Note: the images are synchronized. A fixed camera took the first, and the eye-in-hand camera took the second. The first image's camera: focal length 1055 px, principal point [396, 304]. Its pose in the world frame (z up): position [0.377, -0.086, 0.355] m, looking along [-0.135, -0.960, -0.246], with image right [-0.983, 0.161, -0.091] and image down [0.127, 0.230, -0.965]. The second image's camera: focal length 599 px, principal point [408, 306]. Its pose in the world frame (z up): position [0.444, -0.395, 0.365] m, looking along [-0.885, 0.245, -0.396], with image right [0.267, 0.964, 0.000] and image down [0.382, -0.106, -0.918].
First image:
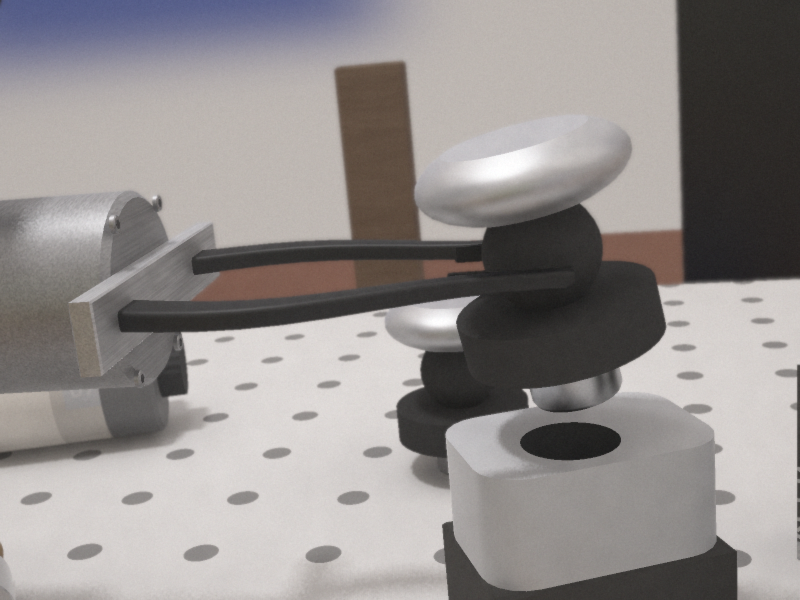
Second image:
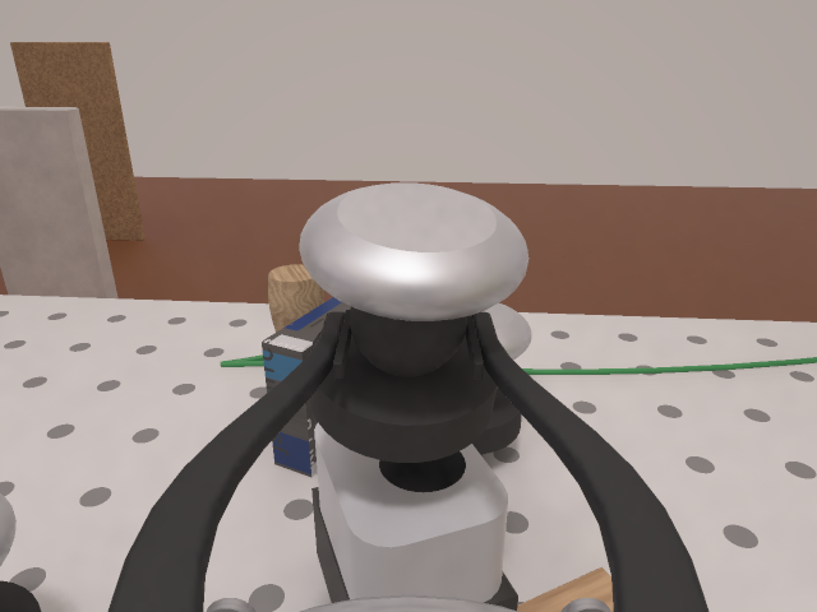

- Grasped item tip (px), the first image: [577, 392]
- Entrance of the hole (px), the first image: [570, 440]
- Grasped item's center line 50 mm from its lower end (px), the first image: [534, 224]
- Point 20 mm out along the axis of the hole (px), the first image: [566, 371]
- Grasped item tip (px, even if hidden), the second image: [399, 427]
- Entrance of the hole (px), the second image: [422, 462]
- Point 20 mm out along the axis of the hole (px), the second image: [423, 409]
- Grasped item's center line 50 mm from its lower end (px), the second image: [410, 294]
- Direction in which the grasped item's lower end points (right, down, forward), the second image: [-0.07, 0.83, 0.55]
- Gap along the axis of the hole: 11.3 mm
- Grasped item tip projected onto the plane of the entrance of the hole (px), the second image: [399, 457]
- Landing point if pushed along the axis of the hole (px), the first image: [579, 429]
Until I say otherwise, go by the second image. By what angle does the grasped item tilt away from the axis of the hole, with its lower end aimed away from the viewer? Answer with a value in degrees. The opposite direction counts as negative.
10
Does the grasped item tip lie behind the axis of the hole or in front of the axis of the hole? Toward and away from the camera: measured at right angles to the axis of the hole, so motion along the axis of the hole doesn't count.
Behind
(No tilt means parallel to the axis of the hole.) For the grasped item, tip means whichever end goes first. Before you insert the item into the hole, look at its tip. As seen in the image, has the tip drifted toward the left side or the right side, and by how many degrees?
The left side, 4 degrees
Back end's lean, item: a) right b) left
a
